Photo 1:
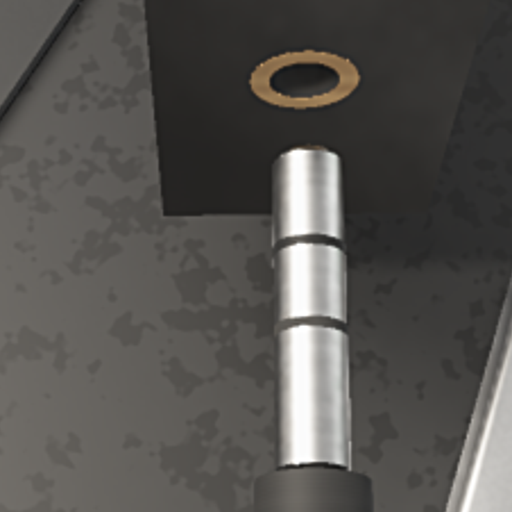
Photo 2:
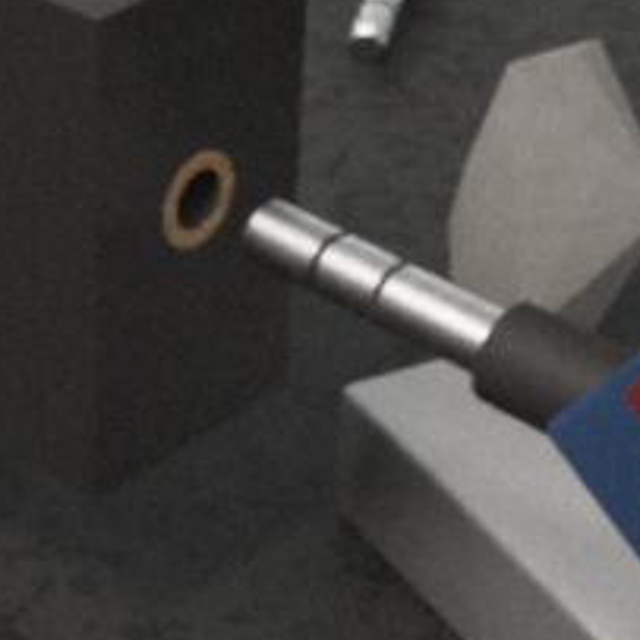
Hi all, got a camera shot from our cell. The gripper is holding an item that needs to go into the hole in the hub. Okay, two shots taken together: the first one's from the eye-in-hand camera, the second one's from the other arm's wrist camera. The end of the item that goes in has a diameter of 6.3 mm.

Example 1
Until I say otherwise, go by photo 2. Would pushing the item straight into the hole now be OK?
Yes. It's lined up and straight, so push it straight in.

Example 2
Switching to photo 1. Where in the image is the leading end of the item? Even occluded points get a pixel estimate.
(307, 156)

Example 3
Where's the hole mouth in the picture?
(304, 80)

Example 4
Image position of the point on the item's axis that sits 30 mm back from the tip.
(313, 482)

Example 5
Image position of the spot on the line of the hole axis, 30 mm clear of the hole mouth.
(318, 388)

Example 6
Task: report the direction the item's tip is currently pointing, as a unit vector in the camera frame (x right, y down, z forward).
[0.02, -0.92, 0.40]

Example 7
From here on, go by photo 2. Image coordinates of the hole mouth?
(198, 199)

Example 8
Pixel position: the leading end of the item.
(259, 227)

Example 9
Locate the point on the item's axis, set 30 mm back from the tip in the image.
(506, 352)

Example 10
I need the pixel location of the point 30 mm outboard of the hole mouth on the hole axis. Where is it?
(441, 311)

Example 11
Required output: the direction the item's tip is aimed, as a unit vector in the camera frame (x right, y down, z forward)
[-0.67, -0.44, 0.59]

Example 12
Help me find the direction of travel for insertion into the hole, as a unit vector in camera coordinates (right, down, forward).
[-0.69, -0.41, 0.59]

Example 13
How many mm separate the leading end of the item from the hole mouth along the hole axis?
7.9 mm

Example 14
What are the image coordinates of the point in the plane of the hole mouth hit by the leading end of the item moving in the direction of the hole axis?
(198, 199)

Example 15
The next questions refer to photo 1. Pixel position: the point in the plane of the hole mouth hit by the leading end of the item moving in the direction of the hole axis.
(304, 80)

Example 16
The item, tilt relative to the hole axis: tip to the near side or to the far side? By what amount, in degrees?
Near side, 1°
